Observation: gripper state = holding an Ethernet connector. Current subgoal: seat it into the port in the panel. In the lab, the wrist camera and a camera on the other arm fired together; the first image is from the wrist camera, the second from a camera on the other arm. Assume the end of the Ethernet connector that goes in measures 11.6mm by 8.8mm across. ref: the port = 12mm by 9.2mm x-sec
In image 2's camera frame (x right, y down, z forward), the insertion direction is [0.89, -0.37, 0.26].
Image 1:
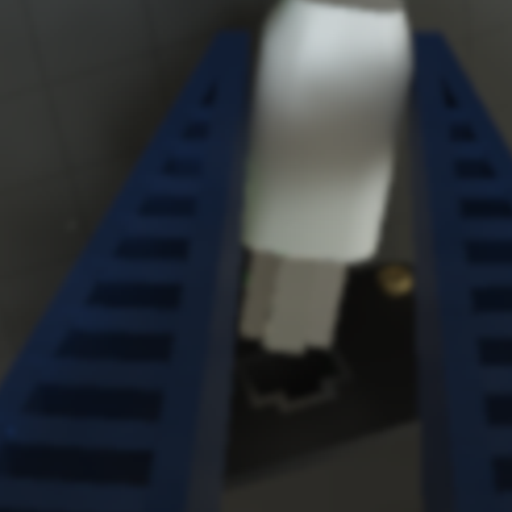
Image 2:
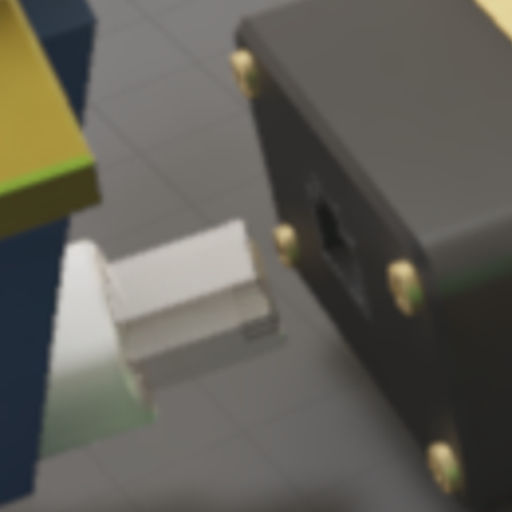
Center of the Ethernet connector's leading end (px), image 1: (284, 328)
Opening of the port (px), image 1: (291, 369)
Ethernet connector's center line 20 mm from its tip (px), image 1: (309, 197)
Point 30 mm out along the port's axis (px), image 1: (291, 204)
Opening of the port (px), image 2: (338, 250)
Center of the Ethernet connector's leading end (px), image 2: (265, 283)
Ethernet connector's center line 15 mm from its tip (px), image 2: (125, 330)
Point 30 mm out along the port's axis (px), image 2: (59, 348)
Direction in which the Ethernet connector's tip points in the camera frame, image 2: [0.95, -0.32, 0.00]
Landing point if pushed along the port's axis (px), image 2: (342, 256)
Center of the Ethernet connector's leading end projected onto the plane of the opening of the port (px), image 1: (284, 370)
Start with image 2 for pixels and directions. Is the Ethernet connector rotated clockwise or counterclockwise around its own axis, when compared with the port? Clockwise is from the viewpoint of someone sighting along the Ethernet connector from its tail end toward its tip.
Clockwise
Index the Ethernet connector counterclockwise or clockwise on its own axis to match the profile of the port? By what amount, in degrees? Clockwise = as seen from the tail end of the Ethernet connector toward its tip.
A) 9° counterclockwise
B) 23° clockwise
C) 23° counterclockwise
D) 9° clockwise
C
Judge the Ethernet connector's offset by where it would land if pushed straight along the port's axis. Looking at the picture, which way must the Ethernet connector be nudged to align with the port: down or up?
Up
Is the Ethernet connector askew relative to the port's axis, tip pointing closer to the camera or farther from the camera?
Closer
